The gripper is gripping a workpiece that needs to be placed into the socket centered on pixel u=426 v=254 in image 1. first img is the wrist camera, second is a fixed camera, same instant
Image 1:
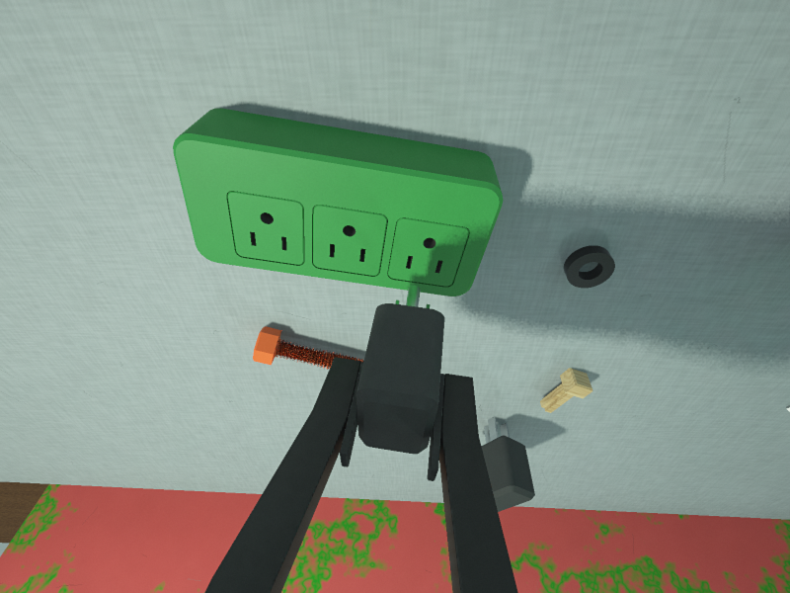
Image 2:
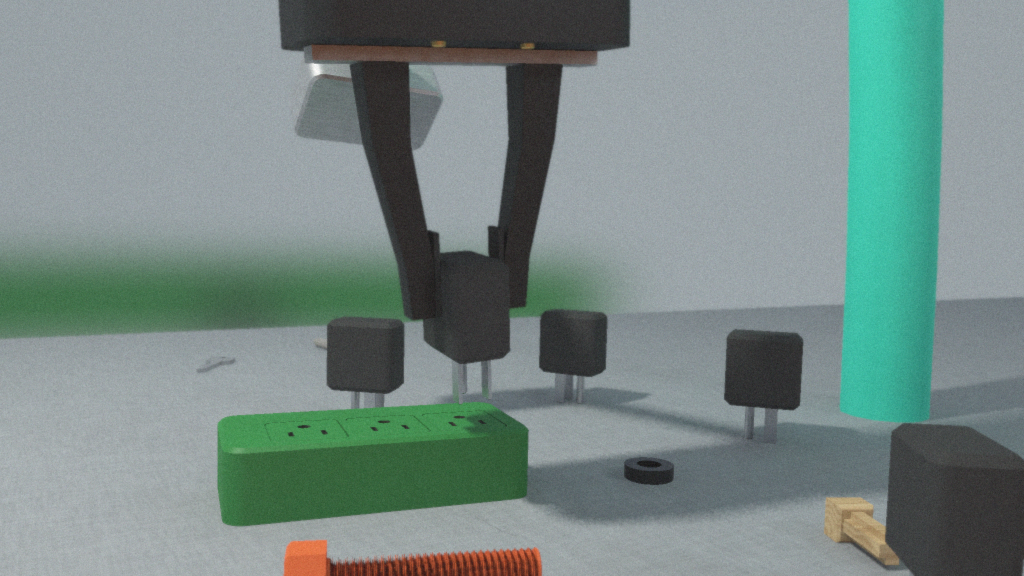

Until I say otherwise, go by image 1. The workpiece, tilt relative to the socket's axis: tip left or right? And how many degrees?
Right, 5°
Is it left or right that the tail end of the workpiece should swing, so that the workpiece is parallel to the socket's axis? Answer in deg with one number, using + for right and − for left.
5
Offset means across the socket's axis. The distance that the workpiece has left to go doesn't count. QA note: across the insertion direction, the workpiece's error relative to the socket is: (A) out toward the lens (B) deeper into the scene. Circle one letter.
B
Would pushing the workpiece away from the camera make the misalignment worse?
Yes
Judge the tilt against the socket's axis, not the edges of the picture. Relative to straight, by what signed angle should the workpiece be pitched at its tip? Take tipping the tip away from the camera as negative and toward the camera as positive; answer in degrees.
-4°
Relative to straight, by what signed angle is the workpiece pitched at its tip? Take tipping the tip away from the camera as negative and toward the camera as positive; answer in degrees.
+4°
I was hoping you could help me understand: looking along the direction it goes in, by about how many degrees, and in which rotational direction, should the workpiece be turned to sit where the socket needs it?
5° clockwise
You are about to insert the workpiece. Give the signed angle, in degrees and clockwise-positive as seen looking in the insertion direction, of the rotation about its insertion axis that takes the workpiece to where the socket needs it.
+5°
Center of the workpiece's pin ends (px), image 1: (413, 298)
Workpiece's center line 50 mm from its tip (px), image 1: (396, 410)
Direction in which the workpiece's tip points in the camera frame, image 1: [0.14, -0.73, 0.67]
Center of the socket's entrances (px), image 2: (463, 420)
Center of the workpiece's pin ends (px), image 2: (467, 396)
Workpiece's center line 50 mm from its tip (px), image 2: (463, 274)
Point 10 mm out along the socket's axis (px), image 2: (463, 396)
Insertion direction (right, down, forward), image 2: [-0.03, 1.00, 0.08]
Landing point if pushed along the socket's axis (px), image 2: (466, 428)
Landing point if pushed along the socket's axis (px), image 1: (413, 278)
